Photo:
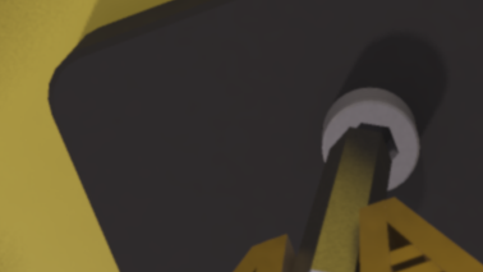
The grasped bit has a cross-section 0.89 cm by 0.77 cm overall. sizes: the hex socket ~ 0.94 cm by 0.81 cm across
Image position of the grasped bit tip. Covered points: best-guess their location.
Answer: [361, 153]

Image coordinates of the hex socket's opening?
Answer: [370, 148]

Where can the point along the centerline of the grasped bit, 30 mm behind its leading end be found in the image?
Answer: [339, 248]

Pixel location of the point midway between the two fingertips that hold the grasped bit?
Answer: [333, 247]

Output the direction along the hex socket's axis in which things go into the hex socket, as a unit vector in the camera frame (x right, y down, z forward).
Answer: [0.00, -0.16, 0.99]

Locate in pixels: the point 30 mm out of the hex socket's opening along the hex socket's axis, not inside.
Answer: [377, 218]

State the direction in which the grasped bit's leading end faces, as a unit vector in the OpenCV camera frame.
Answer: [0.11, -0.20, 0.97]

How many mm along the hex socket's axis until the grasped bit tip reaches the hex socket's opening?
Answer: 26.6 mm

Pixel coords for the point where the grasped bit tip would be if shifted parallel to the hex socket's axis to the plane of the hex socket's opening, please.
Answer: [357, 99]

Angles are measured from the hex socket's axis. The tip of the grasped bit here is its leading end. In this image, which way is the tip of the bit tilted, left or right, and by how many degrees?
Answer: Right, 6.1 degrees

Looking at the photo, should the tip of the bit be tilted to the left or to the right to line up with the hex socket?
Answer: To the left.

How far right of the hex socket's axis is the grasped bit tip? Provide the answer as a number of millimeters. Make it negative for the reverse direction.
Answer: -1.6

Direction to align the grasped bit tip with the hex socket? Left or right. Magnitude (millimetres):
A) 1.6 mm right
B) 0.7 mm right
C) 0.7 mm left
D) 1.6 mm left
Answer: A

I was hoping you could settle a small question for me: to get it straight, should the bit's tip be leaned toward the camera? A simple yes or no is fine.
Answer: No

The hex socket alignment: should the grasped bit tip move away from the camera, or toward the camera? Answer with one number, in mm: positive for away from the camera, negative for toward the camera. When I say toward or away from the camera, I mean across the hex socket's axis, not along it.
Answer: 8.4

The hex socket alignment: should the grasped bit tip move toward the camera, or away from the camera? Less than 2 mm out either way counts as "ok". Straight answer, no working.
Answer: away

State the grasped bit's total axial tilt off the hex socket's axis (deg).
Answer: 6.4°

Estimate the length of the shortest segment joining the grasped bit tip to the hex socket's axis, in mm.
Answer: 8.5 mm
